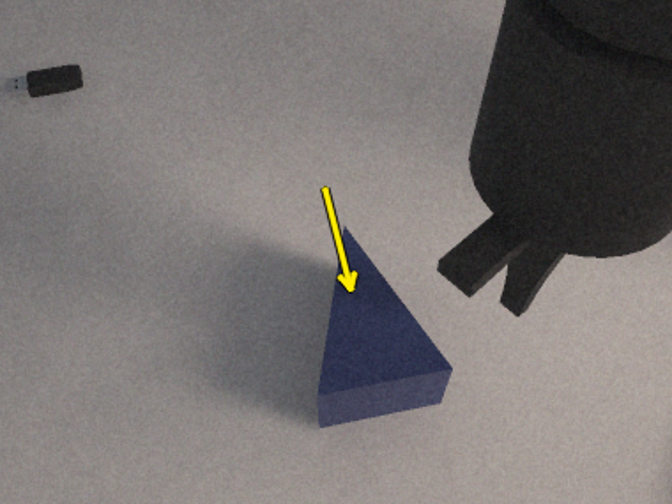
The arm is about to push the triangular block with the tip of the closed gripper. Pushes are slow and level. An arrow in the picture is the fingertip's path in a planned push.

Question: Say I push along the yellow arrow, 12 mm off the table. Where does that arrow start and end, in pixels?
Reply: From (325, 189) to (350, 289)

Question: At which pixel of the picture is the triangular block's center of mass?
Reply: (368, 344)

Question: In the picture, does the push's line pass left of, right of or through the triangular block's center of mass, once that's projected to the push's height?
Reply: Through it

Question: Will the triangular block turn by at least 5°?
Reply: No
